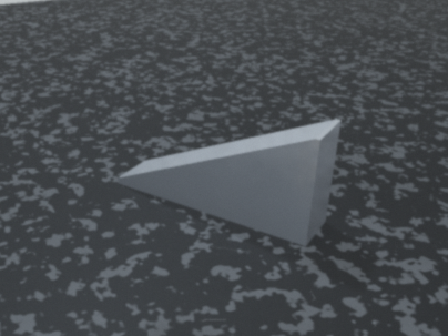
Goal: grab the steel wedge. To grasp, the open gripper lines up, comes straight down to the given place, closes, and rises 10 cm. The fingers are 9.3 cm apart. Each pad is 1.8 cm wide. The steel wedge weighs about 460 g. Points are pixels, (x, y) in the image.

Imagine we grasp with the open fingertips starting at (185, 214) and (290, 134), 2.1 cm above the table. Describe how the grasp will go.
It's held firmly, and lifts cleanly.
